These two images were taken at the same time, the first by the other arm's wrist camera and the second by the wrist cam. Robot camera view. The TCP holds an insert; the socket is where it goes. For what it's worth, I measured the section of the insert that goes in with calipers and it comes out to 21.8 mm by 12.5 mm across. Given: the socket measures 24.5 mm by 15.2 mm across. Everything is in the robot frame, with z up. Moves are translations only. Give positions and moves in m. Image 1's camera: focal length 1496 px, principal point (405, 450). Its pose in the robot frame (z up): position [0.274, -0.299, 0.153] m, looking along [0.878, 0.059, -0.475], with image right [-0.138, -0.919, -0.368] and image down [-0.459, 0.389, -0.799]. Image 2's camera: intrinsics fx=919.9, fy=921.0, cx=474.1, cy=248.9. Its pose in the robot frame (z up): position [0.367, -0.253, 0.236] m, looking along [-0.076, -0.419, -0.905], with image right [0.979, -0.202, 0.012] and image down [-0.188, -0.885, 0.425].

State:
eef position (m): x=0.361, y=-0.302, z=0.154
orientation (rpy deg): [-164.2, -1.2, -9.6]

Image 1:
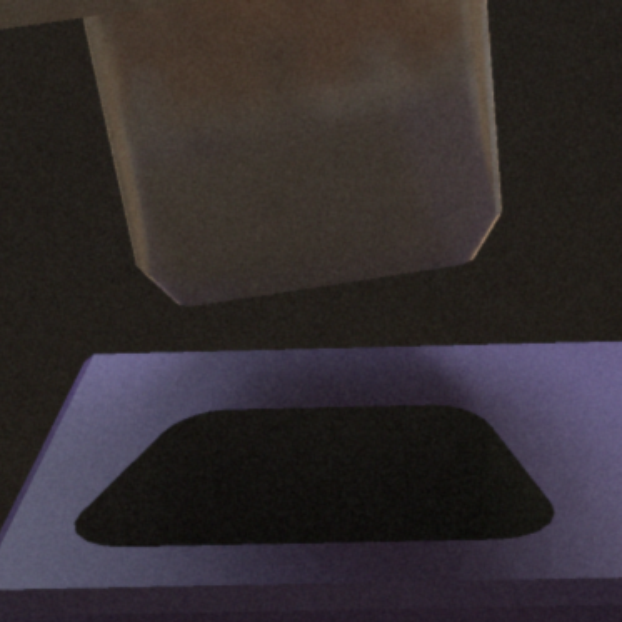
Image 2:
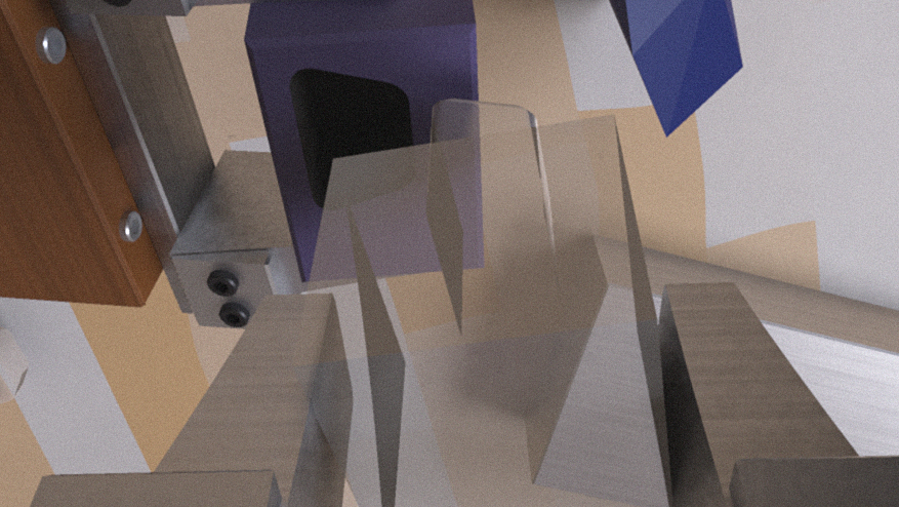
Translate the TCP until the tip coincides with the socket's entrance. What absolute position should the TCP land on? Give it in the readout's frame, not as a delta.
x=0.343, y=-0.298, z=0.149
